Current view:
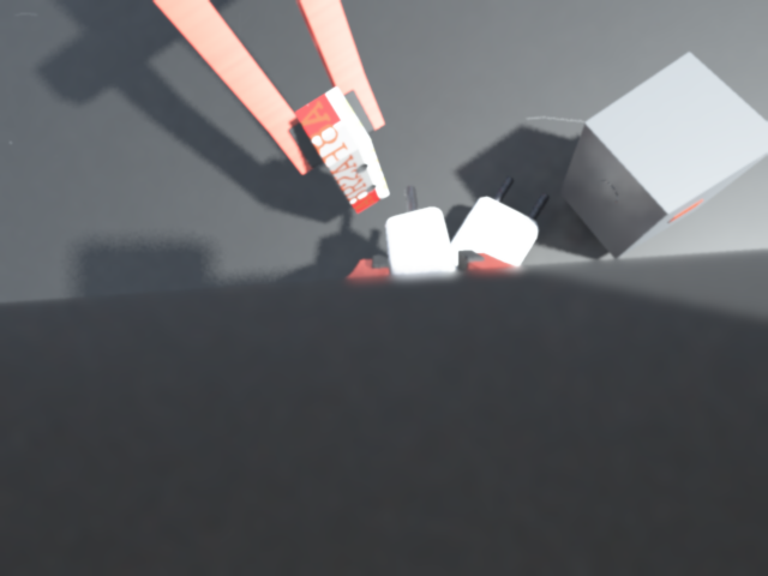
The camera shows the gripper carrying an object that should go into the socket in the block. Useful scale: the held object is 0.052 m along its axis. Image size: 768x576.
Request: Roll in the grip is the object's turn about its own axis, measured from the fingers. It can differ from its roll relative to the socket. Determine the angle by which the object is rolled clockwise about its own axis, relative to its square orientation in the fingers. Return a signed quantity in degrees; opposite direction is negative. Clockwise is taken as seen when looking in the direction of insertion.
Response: -15
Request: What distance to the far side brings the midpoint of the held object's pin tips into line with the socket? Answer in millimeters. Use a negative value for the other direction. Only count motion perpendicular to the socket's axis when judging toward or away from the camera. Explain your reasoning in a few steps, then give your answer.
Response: Tip at (415, 205), socket at (367, 179)
Gap along the axis ≈ 16.2 mm
Pushed straight in, it lands at (395, 174)
Its miss has a component of 12.3 px to the far side
Scale that way ≈ 1.07 px/mm
Offset = 12.3 / 1.07 = 11.5 mm
=> -11.5
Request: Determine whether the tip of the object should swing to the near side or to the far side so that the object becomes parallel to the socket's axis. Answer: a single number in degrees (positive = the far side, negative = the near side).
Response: -27
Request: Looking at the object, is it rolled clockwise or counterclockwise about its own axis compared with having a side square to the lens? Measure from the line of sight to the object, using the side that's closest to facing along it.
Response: counterclockwise
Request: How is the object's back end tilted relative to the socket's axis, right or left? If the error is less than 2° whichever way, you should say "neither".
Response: left
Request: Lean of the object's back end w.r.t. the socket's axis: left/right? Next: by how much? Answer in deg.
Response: 18° left
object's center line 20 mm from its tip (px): (420, 241)
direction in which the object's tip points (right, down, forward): [-0.08, -0.84, 0.54]
